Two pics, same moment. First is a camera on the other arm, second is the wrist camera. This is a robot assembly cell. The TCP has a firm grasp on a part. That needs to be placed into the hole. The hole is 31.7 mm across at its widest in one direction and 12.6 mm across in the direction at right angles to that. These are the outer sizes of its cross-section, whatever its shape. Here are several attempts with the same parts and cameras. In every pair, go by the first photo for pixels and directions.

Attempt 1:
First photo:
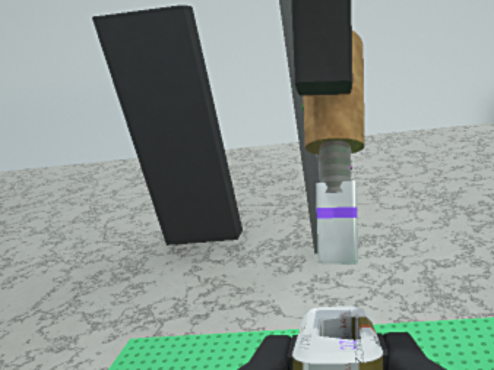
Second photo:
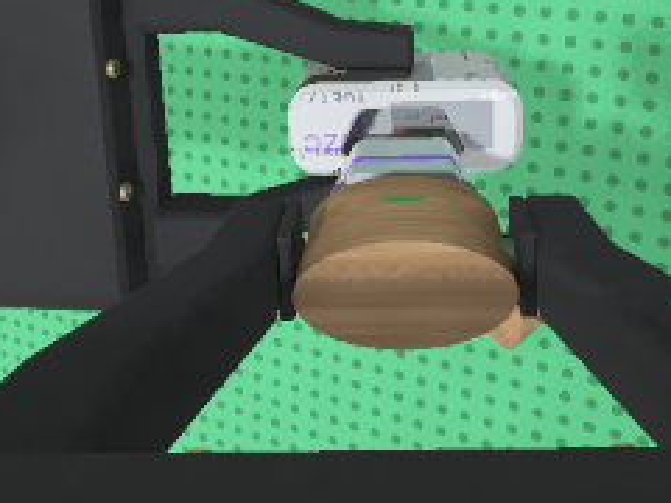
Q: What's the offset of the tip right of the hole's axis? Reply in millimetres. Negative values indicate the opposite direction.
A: 0
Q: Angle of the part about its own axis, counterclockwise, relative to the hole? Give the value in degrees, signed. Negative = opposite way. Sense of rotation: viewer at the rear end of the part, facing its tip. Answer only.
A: 0
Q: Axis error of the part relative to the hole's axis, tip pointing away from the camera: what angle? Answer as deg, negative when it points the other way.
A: 0
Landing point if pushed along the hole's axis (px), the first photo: [339, 325]

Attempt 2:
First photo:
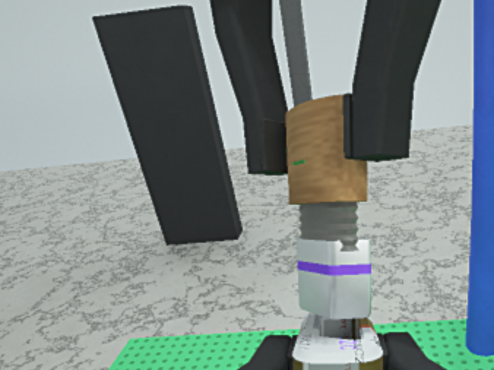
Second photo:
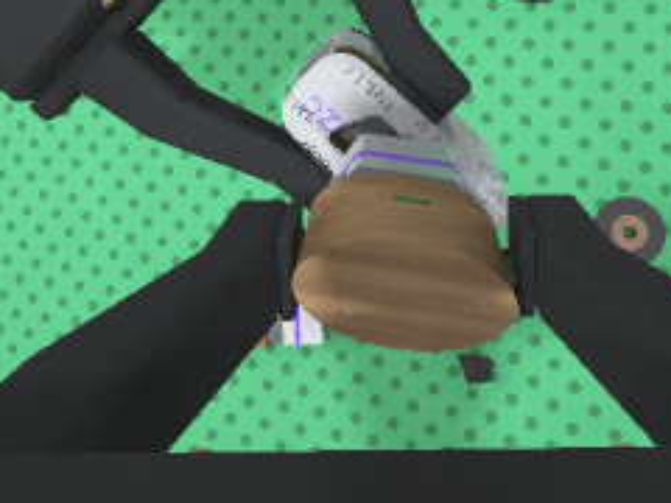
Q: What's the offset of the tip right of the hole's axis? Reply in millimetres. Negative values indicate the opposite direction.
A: -3
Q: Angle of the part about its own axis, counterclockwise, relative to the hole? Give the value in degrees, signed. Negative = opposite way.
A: +34
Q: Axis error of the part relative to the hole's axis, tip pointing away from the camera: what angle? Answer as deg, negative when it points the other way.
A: 0
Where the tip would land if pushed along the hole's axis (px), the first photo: [329, 325]

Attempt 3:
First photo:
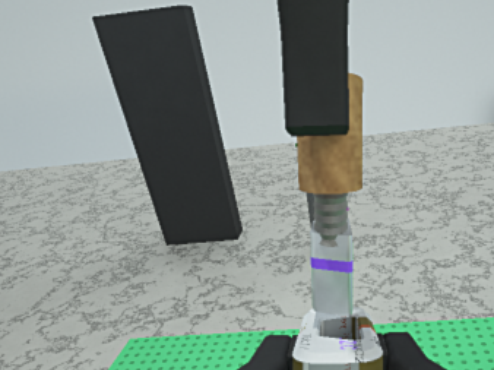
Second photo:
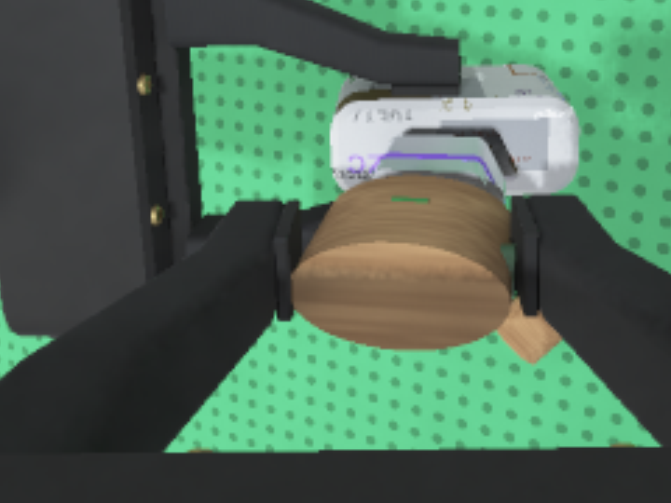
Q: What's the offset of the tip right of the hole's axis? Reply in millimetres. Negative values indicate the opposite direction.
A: -2
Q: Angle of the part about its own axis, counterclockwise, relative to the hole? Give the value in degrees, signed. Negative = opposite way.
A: 0
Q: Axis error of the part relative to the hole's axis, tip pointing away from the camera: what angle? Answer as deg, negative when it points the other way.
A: +9
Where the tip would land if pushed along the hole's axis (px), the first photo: [332, 328]

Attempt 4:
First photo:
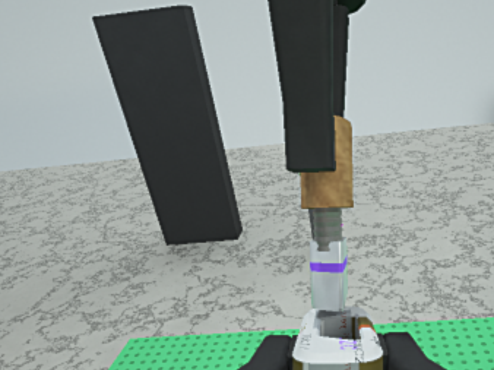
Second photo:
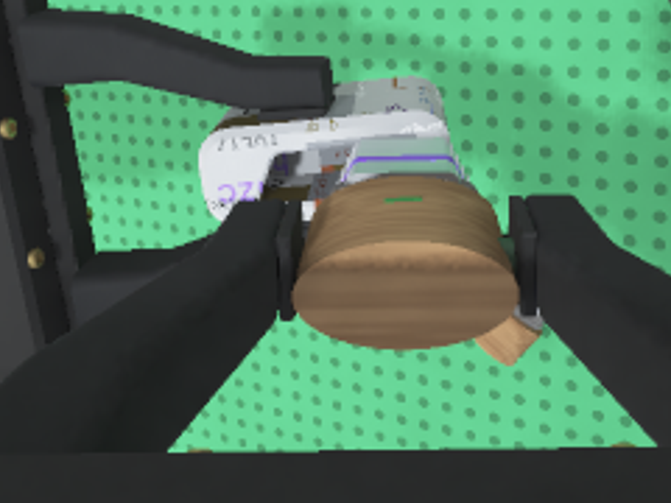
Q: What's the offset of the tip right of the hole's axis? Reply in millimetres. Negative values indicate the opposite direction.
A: -3
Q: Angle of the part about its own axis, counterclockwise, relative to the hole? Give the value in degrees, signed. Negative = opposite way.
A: -4
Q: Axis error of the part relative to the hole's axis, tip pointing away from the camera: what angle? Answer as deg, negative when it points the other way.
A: 0
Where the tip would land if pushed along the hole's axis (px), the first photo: [330, 312]
